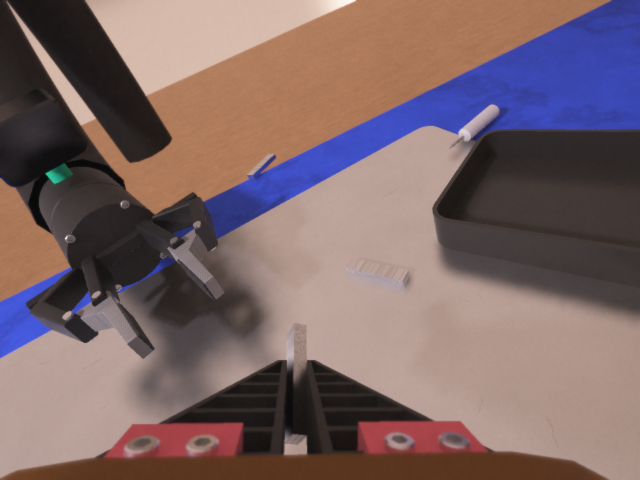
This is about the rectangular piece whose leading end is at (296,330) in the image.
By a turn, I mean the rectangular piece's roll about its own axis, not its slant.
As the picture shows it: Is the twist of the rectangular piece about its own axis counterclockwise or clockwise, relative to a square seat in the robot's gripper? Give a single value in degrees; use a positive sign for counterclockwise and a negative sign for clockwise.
-18
